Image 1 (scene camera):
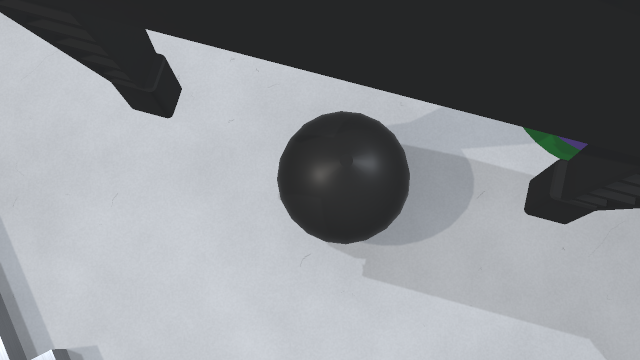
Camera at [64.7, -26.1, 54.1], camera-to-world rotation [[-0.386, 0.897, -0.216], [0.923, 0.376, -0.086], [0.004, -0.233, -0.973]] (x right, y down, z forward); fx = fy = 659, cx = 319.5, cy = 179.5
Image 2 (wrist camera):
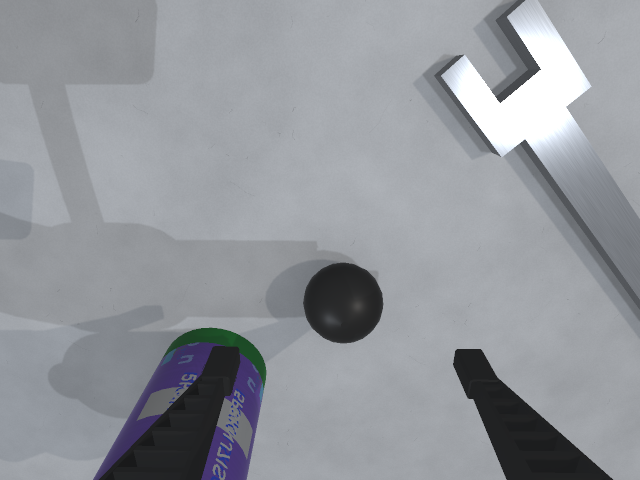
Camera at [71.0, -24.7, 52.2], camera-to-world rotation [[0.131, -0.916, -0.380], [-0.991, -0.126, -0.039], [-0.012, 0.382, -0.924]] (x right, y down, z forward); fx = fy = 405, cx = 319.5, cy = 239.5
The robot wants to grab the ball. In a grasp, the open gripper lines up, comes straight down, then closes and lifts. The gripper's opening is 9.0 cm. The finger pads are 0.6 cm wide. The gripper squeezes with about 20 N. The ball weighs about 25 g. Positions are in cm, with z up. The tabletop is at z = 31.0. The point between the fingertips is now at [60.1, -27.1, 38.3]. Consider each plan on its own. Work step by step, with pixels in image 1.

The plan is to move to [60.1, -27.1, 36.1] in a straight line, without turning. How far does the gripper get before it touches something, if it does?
Path of the gripper's tip: [349, 148] to [345, 169]
Height above the table: 7.3 cm to 5.1 cm
Nothing is in the way.
Answer: All the way

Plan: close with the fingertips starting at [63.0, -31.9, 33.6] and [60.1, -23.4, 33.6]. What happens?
Open fingertips: [167, 211] and [453, 234]
Their height above the table: 2.6 cm
Way in: clear.
The fingers overlap it by 1.2 cm from their tips.
They only catch its edge, so the first finger pushes it aside.
Answer: A finger catches its edge, and pushes it aside.

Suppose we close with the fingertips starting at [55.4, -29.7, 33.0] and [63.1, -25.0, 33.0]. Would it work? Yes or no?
Open fingertips: [325, 40] and [367, 301]
Their height above the table: 2.0 cm
Way in: clear.
The fingers overlap it by 2.3 cm from their tips.
Width at the pads: 4.2 cm
Once gripped, the pads press on it head-on.
Weight: about 25 g
Center of mass: [343, 177], 0.2 cm horizontally from the middle of where it's gripped
The pads can hold that.
Answer: Yes

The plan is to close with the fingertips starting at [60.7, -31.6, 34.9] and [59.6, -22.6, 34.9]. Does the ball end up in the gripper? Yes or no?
Open fingertips: [200, 141] and [490, 219]
Their height above the table: 3.9 cm
Way in: clear.
The fingers overlap it by 0.4 cm from their tips.
They meet a corner or a slope.
That's too steep for friction to hold.
Answer: No

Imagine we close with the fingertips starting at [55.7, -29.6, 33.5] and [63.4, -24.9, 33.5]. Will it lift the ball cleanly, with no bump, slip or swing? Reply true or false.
Open fingertips: [324, 44] and [367, 313]
Their height above the table: 2.5 cm
Way in: clear.
The fingers overlap it by 1.8 cm from their tips.
Width at the pads: 4.1 cm
Once gripped, the pads press on it about 10° from head-on.
Weight: about 25 g
Center of mass: [343, 177], 0.1 cm horizontally from the middle of where it's gripped
The pads can hold that.
Answer: true
